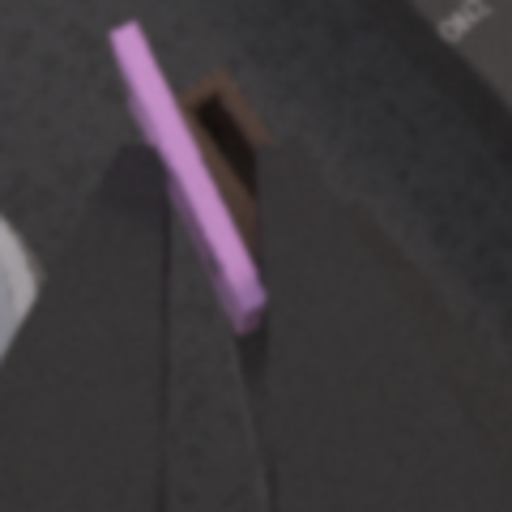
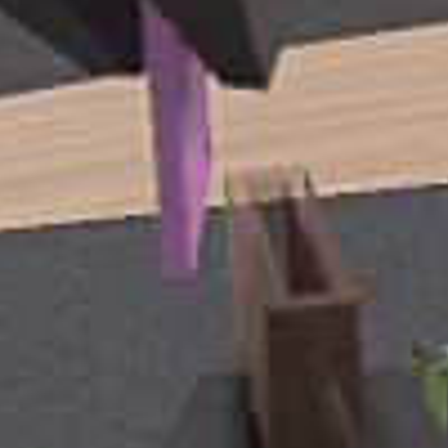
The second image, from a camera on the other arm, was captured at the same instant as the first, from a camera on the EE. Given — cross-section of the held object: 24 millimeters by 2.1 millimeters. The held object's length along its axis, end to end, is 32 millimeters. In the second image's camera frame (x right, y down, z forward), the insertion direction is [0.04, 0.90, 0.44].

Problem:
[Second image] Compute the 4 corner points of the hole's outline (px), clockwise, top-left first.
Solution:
(249, 176), (283, 173), (329, 291), (288, 295)

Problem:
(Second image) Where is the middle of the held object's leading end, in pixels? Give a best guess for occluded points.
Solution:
(190, 219)

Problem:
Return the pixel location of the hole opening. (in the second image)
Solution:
(285, 228)

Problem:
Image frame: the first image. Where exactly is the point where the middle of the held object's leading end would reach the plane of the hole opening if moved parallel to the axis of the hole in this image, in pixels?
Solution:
(194, 219)

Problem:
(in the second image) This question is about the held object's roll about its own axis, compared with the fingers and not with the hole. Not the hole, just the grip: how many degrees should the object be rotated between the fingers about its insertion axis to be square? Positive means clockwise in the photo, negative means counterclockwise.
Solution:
25°

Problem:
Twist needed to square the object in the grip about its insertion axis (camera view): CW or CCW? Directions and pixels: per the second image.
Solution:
CW

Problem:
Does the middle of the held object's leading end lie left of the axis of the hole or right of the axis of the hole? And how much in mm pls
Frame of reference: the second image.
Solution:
7.5 mm left

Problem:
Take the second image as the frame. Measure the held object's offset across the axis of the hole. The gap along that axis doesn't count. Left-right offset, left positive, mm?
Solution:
7.5 mm

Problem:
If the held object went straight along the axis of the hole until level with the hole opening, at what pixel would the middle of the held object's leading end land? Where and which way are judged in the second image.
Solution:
(190, 221)

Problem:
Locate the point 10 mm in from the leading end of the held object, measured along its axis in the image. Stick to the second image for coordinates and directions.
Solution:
(181, 100)

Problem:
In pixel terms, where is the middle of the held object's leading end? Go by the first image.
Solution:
(194, 219)

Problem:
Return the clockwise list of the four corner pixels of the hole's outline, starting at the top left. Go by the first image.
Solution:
(191, 110), (217, 94), (362, 303), (337, 321)

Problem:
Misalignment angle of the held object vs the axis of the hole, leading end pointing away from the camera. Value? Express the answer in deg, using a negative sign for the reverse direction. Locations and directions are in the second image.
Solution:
0

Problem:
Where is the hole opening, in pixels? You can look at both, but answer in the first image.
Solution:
(276, 206)

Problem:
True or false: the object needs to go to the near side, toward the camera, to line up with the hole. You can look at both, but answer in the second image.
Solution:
True

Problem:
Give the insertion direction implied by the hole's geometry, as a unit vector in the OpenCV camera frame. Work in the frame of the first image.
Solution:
[-0.02, 0.17, 0.98]

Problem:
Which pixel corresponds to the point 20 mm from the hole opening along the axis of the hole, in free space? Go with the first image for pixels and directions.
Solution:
(286, 174)

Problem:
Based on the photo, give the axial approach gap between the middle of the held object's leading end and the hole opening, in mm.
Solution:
0.2

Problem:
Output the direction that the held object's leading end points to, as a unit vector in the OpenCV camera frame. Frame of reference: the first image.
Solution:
[-0.02, 0.17, 0.99]

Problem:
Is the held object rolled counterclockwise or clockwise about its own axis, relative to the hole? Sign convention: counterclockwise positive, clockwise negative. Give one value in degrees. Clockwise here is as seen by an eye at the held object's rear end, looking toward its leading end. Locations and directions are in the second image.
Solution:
-9

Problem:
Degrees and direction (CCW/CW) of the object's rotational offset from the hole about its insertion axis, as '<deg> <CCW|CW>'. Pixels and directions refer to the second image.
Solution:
9 CW

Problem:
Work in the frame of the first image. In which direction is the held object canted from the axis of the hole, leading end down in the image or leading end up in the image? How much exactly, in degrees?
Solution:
0°
